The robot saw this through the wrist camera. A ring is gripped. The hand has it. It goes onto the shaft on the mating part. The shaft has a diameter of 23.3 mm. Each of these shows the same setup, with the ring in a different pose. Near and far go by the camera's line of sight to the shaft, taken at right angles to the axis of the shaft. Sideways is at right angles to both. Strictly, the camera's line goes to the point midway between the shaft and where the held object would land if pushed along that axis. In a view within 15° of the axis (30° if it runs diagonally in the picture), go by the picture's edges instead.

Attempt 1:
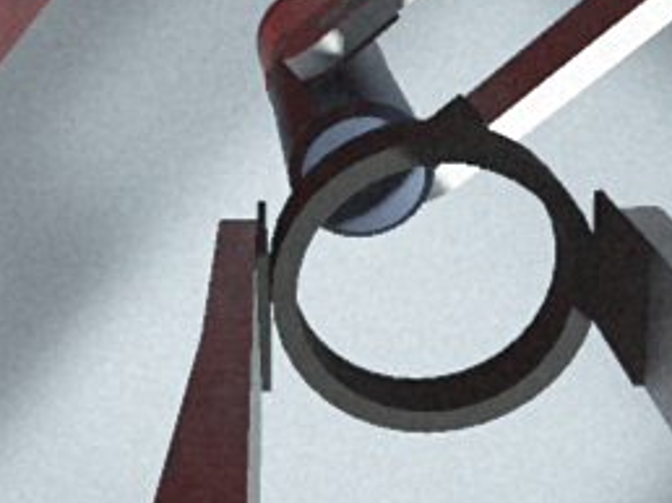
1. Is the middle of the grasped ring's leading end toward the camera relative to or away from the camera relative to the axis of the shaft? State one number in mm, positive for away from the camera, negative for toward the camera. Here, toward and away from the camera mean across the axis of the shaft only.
2.1

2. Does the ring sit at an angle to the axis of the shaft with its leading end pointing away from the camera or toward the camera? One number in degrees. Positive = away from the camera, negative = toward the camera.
0

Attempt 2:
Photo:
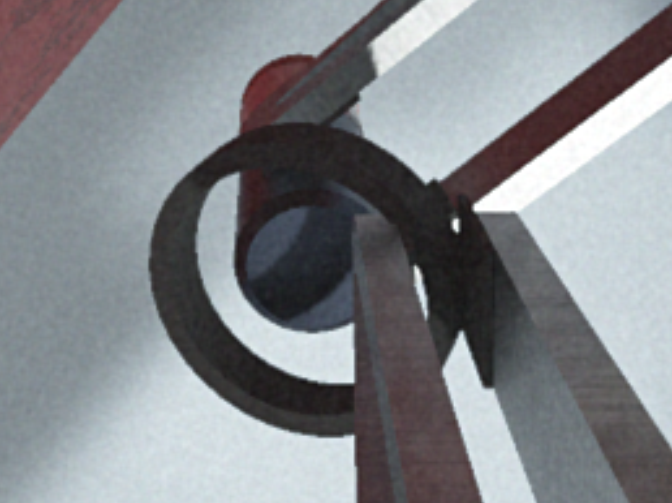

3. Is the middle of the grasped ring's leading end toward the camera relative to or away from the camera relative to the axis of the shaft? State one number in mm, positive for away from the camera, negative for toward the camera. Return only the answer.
-6.1

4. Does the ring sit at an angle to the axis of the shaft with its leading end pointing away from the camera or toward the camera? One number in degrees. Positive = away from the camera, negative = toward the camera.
0

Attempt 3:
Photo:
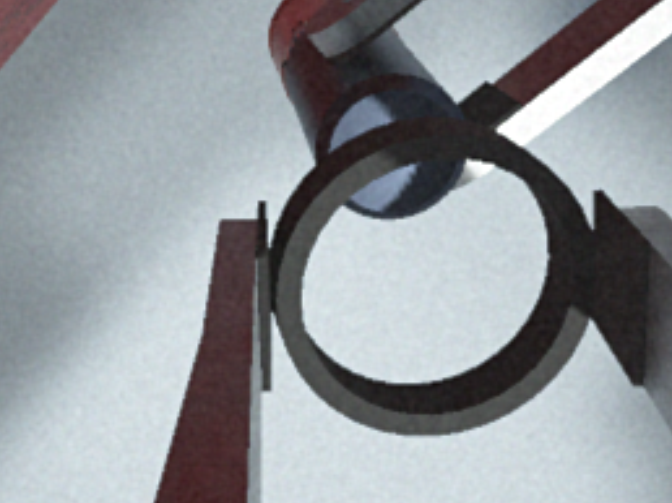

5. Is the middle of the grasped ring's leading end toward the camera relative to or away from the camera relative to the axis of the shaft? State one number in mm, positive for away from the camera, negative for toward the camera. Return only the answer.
7.1

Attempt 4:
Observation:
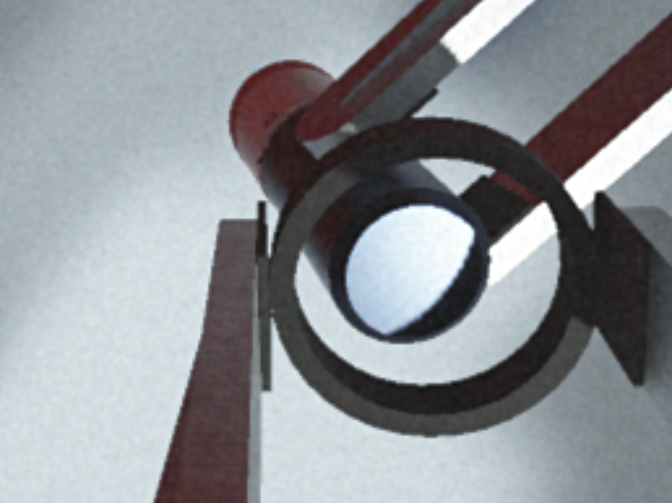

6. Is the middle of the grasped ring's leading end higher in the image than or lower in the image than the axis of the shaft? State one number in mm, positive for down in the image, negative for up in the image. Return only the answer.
-2.8

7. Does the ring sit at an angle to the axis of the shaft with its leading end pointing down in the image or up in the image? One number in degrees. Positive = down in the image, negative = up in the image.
0

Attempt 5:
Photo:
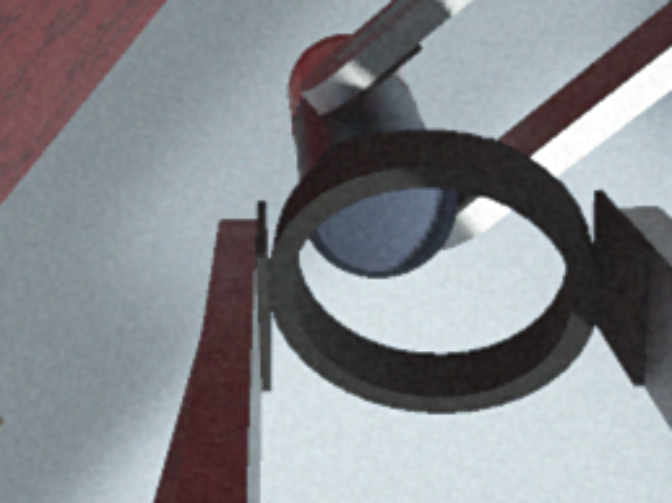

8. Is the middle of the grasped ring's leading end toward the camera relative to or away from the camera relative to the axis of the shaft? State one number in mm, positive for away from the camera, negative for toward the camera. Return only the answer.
1.7

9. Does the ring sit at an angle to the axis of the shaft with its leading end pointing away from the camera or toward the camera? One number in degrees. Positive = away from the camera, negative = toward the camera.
-16

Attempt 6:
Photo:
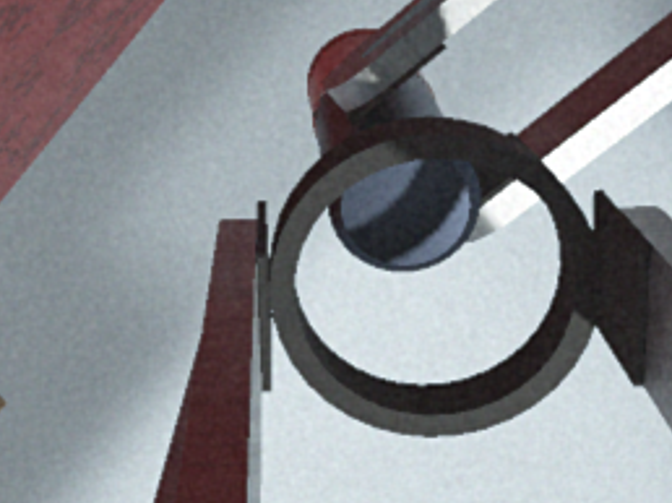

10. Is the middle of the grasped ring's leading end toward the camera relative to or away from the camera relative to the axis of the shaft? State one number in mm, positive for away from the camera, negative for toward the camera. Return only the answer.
0.0

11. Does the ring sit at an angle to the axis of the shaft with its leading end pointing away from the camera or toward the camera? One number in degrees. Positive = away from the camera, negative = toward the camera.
0

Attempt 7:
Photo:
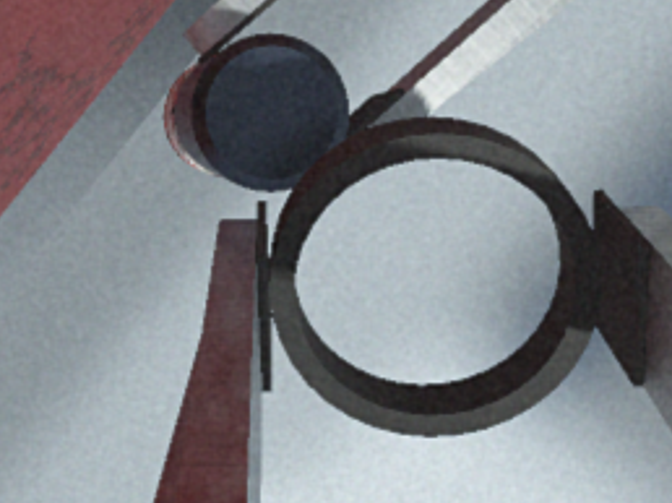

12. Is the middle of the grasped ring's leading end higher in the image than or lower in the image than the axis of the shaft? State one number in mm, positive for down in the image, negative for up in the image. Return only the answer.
20.4

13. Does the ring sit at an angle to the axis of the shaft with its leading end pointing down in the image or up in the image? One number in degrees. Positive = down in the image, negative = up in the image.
-15

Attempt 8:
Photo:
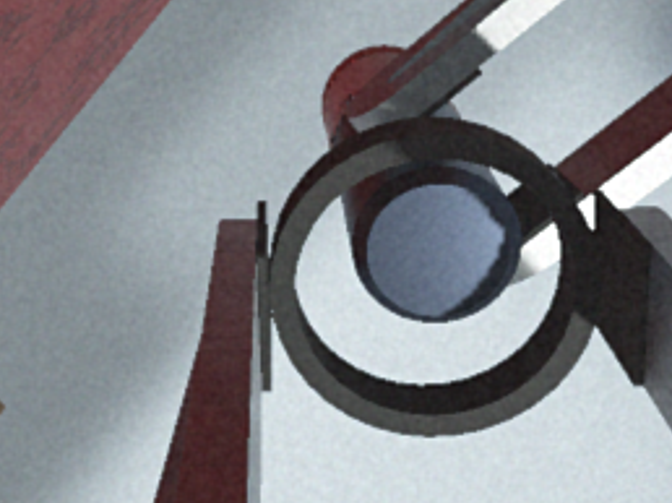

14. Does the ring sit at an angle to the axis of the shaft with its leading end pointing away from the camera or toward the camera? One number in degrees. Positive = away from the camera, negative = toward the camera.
0
